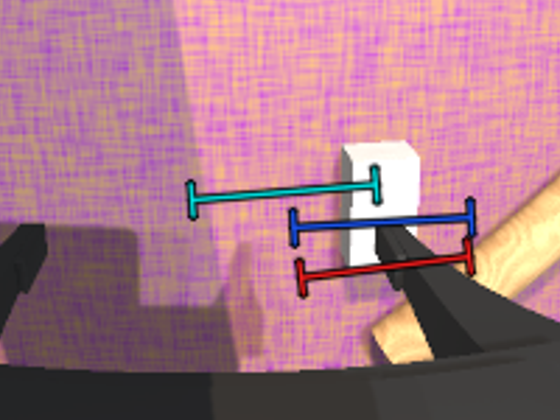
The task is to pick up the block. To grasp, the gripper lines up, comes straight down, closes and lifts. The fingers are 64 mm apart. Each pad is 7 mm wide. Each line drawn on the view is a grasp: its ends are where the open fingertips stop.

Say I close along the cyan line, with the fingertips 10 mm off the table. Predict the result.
A finger hits the block on the way in.
